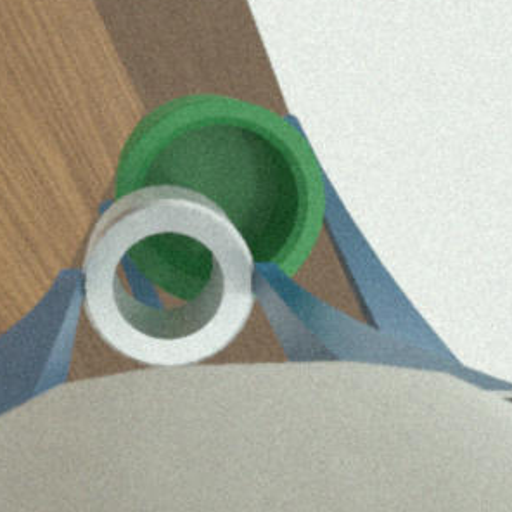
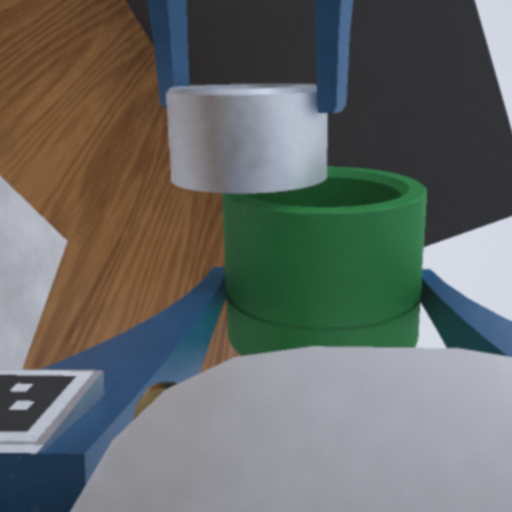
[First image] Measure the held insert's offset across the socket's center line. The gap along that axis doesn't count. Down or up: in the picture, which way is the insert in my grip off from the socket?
down
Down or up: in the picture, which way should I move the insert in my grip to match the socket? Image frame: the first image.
up
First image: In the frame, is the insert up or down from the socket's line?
It's down from the line in the frame.
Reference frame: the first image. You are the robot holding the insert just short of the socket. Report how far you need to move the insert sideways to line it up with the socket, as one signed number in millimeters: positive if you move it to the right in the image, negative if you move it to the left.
+13.9 mm
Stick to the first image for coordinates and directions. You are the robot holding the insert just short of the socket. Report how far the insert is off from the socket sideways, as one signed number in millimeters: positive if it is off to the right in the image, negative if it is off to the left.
-13.9 mm
